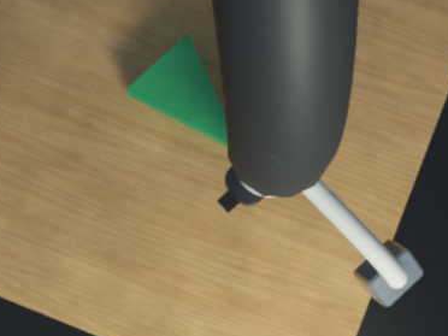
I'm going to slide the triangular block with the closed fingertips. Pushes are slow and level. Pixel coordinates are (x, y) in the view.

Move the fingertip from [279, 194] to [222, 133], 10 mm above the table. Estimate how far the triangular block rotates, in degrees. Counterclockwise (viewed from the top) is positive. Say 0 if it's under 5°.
0
